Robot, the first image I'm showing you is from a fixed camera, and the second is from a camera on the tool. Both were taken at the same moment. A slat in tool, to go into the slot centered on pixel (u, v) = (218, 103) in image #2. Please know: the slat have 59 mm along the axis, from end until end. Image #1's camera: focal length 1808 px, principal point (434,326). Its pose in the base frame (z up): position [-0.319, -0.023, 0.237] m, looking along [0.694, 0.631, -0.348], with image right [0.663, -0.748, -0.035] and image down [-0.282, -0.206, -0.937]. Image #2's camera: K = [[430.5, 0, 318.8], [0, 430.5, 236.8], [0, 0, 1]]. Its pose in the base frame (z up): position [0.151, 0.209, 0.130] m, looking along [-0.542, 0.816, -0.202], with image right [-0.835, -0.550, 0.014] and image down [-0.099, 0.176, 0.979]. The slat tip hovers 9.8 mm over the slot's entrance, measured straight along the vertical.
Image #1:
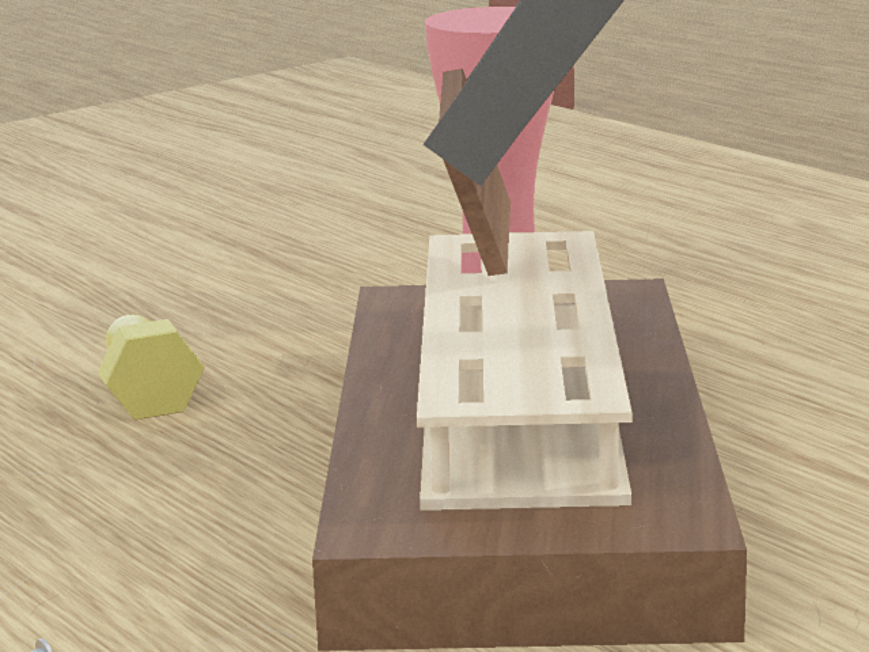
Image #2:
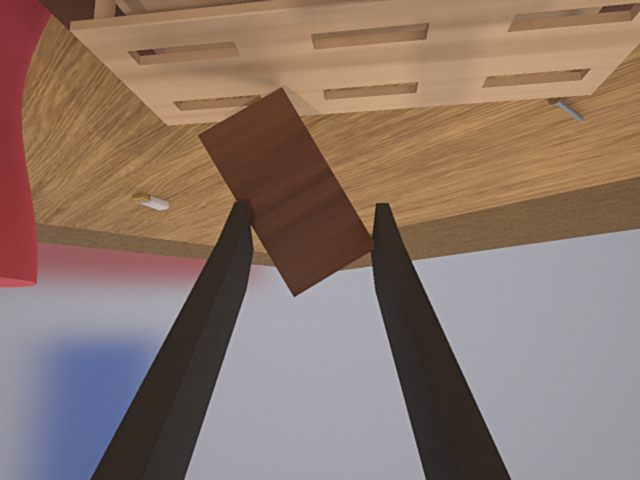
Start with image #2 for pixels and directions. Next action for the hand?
Tilt the slat's tail end 32 degrees left and 4 degrees closer to the camera, pivoting on its leading end. Turn it 7 degrees counterclockwise, as seen from its tail end. Shift the slat 7.4 mm left and 12.6 mm farther from the camera. Then slide it straight in.

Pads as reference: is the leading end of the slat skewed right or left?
Left

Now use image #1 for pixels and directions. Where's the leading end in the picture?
(499,238)

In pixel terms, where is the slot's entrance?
(470,258)

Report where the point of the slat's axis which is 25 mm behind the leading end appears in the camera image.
(479,185)

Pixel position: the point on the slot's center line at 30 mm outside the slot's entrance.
(468,168)

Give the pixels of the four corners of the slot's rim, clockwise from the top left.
(460,243), (481,243), (481,273), (460,273)

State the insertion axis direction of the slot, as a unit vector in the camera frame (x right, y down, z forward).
[0.03, 0.94, 0.35]

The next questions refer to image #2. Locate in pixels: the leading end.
(241,113)

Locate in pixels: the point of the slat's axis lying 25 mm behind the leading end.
(280,180)

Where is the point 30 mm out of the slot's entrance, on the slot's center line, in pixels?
(215,184)

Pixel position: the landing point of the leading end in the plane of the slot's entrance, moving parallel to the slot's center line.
(241,86)

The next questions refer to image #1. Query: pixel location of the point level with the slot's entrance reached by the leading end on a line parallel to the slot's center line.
(500,268)
